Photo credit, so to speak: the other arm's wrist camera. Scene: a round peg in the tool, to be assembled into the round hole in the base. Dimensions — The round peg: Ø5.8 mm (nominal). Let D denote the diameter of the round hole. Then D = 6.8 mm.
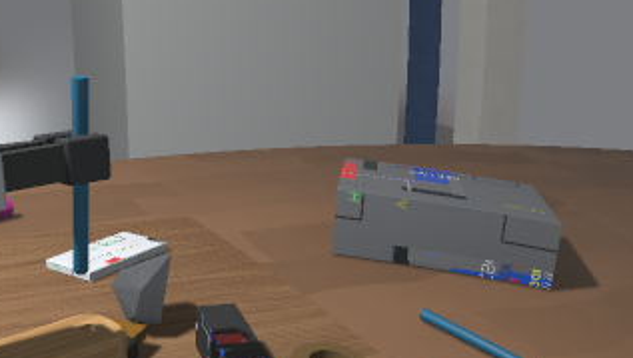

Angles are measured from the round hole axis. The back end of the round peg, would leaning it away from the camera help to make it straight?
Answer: Yes
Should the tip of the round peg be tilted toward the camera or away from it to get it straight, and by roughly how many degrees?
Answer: Toward the camera, 4.0°
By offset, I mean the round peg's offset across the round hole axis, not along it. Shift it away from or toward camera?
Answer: Toward
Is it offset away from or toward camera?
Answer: Away
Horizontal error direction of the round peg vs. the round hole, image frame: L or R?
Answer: L
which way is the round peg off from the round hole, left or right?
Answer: left
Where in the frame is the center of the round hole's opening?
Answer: (89, 327)
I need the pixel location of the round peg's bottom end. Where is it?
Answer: (81, 274)
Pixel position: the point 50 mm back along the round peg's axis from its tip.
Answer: (80, 140)
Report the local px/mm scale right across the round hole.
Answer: 2.7
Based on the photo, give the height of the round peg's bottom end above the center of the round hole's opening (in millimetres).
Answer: 20 mm
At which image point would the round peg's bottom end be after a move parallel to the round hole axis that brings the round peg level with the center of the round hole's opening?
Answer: (83, 323)
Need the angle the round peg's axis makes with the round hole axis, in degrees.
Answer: 4.8°
